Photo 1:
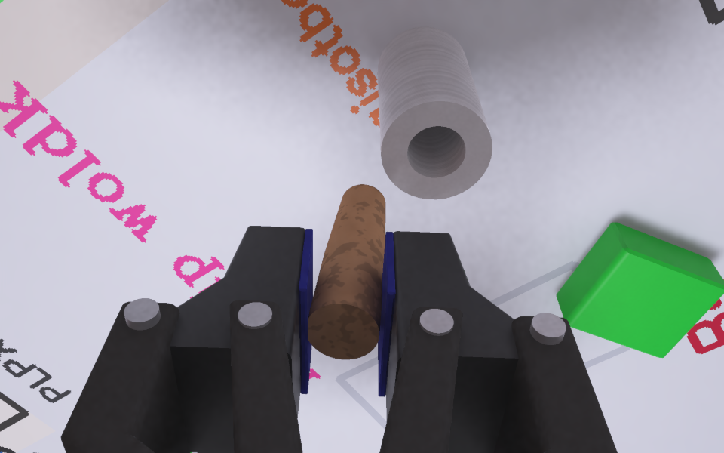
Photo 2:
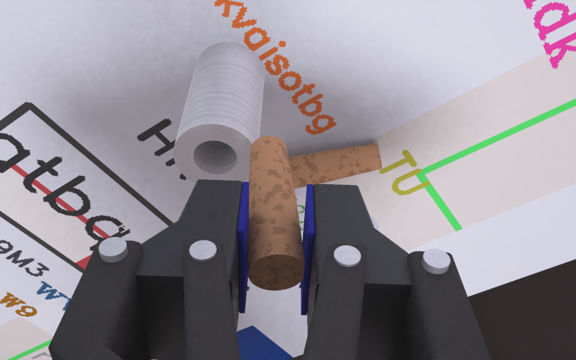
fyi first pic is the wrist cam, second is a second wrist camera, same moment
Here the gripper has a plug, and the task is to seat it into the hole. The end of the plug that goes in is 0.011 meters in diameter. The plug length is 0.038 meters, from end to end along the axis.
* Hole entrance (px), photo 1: [436, 152]
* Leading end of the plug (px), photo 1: [363, 203]
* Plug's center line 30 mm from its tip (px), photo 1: [348, 298]
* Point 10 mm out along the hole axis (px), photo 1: [440, 177]
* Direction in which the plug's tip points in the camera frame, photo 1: [0.09, -0.56, 0.83]
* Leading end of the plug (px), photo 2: [268, 149]
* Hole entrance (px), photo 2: [215, 157]
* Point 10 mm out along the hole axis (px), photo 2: [211, 183]
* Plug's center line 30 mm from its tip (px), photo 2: [274, 241]
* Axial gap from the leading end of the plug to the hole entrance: 6 mm
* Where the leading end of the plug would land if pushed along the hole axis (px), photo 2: [269, 134]
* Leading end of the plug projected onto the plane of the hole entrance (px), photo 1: [363, 187]

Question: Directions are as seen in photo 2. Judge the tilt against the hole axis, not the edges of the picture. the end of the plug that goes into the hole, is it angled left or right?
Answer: left

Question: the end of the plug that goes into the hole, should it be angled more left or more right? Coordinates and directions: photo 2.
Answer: right

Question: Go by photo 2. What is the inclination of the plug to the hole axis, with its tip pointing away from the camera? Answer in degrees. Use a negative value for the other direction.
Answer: -0.2

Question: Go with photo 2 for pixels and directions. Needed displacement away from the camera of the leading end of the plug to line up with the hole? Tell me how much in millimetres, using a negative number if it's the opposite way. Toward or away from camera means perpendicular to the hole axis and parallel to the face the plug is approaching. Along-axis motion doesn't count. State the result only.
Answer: 10

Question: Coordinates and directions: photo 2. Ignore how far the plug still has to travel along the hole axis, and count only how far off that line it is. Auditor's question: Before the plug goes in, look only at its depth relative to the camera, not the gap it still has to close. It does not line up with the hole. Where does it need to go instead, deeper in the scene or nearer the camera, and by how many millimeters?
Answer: Deeper in the scene, 10 mm

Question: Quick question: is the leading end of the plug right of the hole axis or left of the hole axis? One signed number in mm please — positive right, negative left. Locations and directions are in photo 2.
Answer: 13

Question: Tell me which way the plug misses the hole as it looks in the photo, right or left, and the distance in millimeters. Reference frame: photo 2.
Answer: Right, 13 millimeters
